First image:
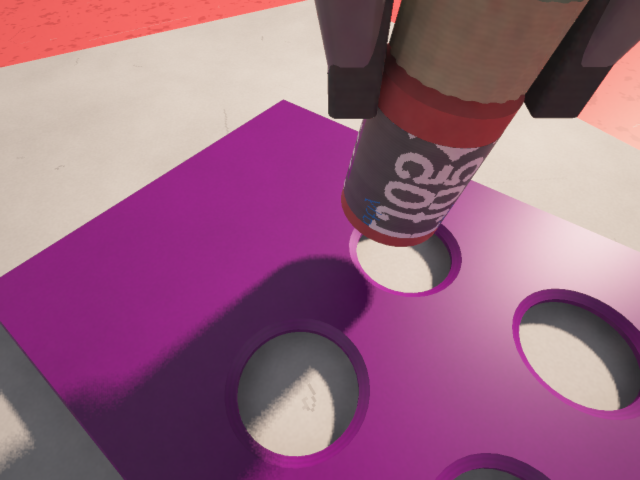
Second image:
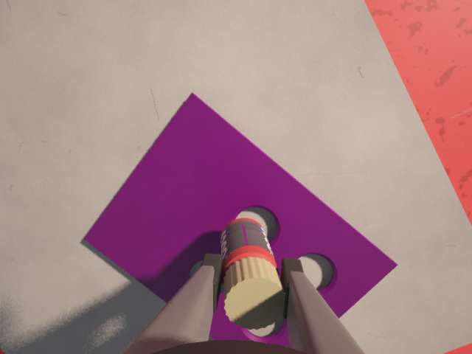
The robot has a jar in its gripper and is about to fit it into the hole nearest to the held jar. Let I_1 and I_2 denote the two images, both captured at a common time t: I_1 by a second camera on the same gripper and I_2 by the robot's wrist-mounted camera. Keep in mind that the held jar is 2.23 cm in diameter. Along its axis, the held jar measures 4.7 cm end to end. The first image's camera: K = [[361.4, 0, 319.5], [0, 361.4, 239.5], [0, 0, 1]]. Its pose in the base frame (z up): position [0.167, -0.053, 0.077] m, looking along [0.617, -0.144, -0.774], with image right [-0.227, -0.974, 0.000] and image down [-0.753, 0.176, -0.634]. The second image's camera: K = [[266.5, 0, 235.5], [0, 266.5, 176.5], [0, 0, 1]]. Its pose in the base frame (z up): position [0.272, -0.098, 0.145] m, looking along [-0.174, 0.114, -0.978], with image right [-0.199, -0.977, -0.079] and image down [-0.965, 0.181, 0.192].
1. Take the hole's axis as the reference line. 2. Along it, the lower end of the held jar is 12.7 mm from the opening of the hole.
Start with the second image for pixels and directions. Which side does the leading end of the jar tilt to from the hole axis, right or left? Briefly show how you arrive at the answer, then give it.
Leading end at (242, 236)
30 mm back along its center line: (249, 272)
If it were straight, that would be at (238, 267)
The difference has a component of 11.2 px right
At about 2.52 px/mm, that's 11.2 / 2.52 = 4.4 mm
Its rear end leans asin(4.4 / 30) = 8° that way, so its leading end points left
So: left

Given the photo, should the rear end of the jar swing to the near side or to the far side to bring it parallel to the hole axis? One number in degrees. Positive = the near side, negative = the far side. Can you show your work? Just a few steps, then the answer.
Leading end at (242, 236)
30 mm back along its center line: (249, 272)
If it were straight, that would be at (238, 267)
The difference has a component of 5.0 px to the far side
At about 2.3 px/mm, that's 5.0 / 2.3 = 2.2 mm
Its rear end leans asin(2.2 / 30) = 4° that way, so its leading end points to the near side
So: 4

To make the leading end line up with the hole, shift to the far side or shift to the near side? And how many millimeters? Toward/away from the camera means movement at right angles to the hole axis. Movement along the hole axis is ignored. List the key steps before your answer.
The second image: leading end at (242, 236), hole at (255, 229)
The first image: leading end at (387, 210), hole at (404, 248)
Let g be the gap along the axis, d the offset away from the second image's camera, and s the offset to the right in the second image
s ≈ -6.0 mm
In the second image it looks 3.9 mm out along the axis: 0.38 g + 0.93 d + 0.05 s = 3.9
In the first image it looks 7.2 mm out along the axis: 0.64 g - 0.73 d + 0.25 s = 7.2
Solving: g = 12.8 mm, d = -0.7 mm
So: 0.7 mm to the far side

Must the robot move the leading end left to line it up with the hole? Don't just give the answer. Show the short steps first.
Leading end at (242, 236), hole at (255, 229)
Gap along the axis ≈ 12.7 mm
Pushed straight in, it lands at (244, 226)
Its miss has a component of 11.0 px left
Scale that way ≈ 1.81 px/mm
Offset = 11.0 / 1.81 = 6.1 mm
So: no
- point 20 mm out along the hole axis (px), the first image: (422, 189)
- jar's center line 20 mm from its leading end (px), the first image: (420, 140)
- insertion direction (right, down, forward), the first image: [0.00, 0.63, 0.77]
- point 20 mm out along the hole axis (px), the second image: (254, 245)
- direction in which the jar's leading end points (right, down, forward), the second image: [-0.06, -0.27, 0.96]
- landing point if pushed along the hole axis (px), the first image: (380, 245)

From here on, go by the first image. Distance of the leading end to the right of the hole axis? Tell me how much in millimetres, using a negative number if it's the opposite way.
-6.0
